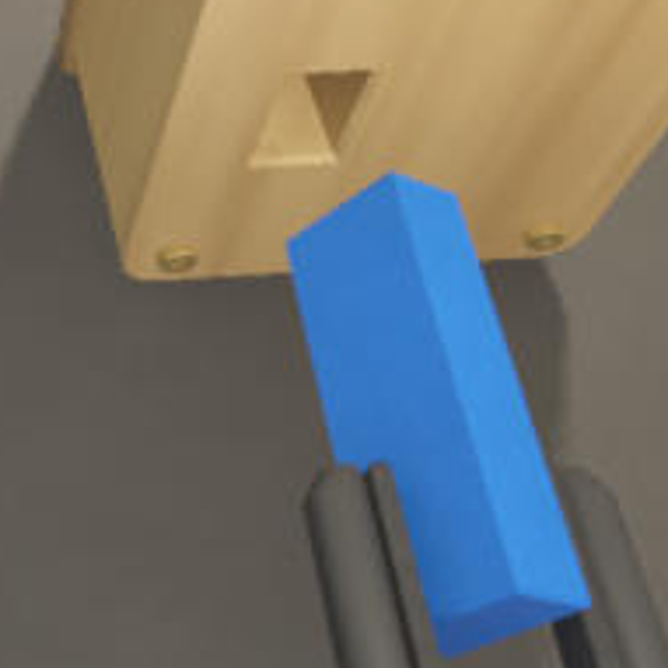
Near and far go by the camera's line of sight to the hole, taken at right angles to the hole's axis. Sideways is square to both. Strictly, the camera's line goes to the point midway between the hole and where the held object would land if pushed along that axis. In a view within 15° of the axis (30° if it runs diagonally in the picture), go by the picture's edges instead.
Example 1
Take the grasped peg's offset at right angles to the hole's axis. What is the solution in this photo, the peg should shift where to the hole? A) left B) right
A
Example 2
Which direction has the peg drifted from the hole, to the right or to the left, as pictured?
It has drifted to the right.
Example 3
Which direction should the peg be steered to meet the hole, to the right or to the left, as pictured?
It should be steered to the left.
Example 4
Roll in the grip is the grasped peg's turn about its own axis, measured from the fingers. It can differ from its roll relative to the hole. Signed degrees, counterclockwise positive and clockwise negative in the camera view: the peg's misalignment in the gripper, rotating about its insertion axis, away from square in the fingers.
-27.6°
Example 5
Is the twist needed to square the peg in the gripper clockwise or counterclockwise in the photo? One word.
counterclockwise
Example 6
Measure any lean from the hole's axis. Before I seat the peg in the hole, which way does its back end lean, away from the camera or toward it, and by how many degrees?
Toward the camera, by 2.0 degrees.
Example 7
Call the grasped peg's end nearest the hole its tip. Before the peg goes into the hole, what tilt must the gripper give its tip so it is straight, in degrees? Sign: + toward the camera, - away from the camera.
+2.0°
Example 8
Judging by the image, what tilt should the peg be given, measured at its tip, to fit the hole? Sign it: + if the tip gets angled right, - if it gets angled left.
-4.1°
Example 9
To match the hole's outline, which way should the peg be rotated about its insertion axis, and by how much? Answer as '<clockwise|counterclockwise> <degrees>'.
counterclockwise 27.6
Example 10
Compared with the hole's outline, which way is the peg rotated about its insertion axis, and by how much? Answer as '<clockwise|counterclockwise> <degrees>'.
clockwise 27.6
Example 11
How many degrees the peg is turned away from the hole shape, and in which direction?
27.6° clockwise
